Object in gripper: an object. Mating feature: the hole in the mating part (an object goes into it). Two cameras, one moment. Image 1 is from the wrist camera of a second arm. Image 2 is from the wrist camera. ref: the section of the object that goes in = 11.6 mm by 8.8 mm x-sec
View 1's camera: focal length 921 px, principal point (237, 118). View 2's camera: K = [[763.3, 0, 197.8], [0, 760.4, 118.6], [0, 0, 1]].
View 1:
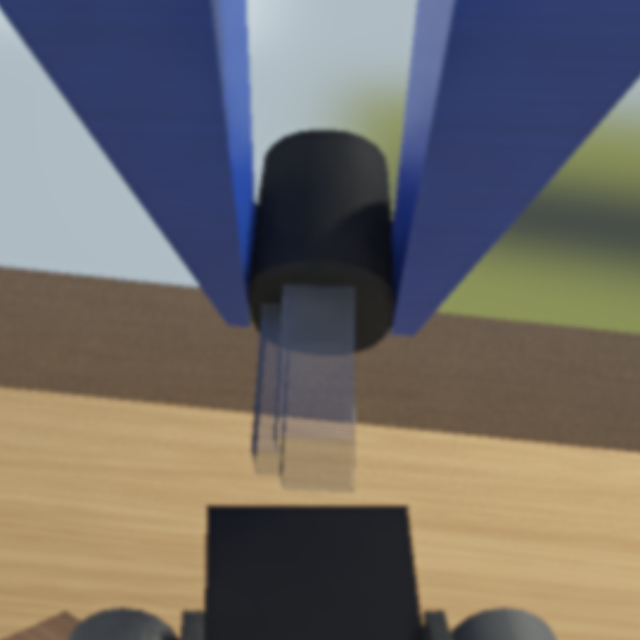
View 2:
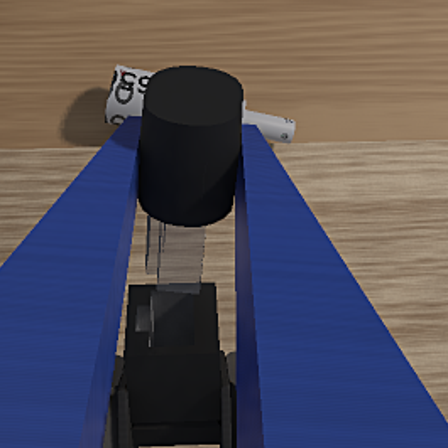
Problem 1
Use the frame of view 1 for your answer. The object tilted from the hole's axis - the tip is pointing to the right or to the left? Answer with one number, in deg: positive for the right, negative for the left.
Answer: -5.1
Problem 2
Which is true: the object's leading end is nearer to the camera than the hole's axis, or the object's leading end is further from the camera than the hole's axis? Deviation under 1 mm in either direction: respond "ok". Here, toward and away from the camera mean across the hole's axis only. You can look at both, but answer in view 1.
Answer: Further
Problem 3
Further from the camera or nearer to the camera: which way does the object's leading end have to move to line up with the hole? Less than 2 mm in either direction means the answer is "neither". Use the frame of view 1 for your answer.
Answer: Nearer
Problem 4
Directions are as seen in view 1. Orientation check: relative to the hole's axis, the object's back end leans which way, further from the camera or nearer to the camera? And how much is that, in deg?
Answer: Further, 0.8 deg
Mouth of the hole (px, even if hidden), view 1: (301, 538)
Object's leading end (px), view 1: (315, 468)
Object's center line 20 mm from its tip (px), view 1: (322, 272)
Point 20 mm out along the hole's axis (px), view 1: (291, 312)
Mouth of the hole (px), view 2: (172, 317)
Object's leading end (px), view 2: (181, 267)
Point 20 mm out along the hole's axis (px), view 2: (166, 220)
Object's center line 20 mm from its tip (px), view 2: (188, 165)
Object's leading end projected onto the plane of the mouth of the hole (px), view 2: (182, 299)
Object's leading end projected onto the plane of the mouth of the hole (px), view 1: (320, 553)
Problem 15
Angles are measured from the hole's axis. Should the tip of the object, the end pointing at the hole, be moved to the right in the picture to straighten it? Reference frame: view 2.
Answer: Yes
